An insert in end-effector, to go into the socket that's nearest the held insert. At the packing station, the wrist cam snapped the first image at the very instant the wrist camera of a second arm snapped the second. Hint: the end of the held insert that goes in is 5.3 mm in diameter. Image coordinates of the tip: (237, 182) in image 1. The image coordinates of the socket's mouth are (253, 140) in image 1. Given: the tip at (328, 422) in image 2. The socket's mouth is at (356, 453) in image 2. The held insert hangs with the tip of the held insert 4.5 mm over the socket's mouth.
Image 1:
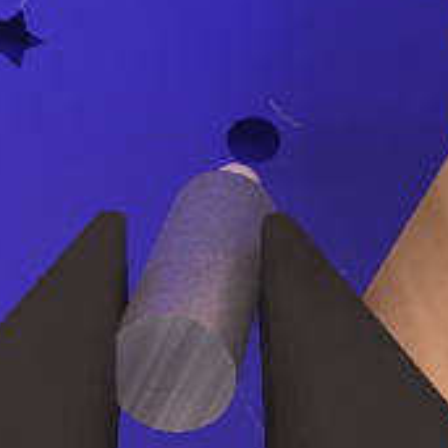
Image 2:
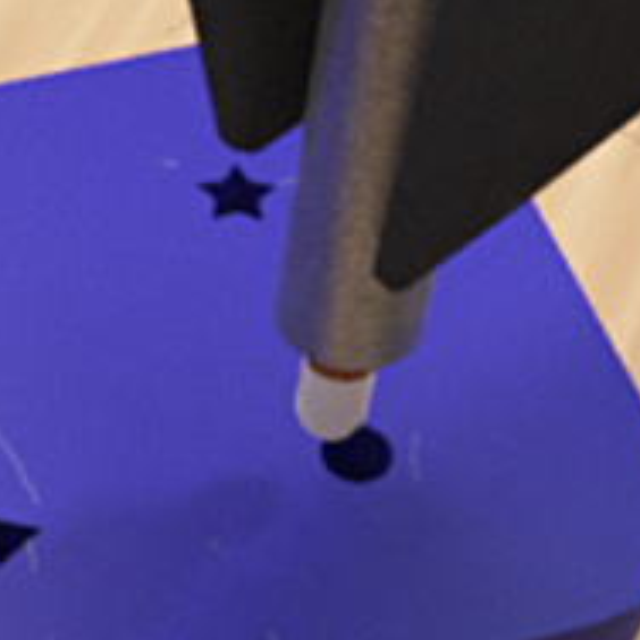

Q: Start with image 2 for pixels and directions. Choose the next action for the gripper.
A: Tilt the insert's tail end 9 deg toward the camera, pivoting on its tip. Move the insert 2.7 mm right and 1.3 mm away from the camera. Then push it straight in.
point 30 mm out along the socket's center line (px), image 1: (248, 301)
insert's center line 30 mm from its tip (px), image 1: (190, 317)
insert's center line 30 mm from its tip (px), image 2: (399, 67)
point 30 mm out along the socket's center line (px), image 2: (431, 167)
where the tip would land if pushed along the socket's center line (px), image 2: (319, 458)
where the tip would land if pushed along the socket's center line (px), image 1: (238, 161)

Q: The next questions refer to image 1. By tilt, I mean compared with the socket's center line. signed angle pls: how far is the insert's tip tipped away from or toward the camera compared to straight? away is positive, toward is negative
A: +7°

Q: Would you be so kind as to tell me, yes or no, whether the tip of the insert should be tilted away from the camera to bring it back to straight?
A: No

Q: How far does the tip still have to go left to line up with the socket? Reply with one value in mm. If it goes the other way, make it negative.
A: -1.5

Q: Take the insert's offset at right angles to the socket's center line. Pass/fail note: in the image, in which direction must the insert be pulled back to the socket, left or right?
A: Right
